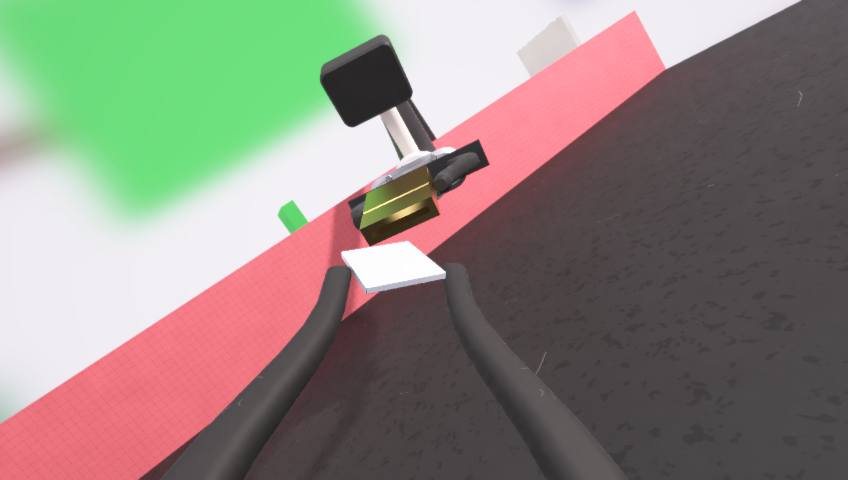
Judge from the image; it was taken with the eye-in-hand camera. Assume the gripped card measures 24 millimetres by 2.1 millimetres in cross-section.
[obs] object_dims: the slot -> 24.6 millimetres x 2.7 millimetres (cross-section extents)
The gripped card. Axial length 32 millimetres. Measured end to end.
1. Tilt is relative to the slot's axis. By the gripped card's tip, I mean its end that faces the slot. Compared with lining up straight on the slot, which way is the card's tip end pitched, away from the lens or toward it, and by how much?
Away from the lens, 11°

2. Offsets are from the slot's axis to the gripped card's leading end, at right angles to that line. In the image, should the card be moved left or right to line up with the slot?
Right

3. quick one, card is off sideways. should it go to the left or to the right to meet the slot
to the right

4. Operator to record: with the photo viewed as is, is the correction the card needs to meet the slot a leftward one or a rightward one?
Rightward

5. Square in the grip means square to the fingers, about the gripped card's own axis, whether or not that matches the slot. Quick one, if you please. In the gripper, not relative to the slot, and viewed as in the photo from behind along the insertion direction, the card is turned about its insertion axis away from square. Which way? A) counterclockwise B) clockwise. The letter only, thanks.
A

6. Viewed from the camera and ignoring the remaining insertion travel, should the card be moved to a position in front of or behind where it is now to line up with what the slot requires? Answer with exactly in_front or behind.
in_front

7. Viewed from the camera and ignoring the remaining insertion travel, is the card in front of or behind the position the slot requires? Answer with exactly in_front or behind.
behind

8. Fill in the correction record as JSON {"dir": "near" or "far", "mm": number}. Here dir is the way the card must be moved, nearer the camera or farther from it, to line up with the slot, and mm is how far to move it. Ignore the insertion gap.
{"dir": "near", "mm": 4.1}

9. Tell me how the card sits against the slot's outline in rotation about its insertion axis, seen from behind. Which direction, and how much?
Clockwise, 26 degrees

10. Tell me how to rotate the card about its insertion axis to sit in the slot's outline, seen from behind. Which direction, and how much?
Counterclockwise, 26 degrees

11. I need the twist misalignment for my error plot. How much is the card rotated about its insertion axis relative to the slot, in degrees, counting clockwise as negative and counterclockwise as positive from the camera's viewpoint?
-26°

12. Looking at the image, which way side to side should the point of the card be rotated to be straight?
Right

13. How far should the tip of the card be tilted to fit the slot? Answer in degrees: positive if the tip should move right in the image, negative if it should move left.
+19°
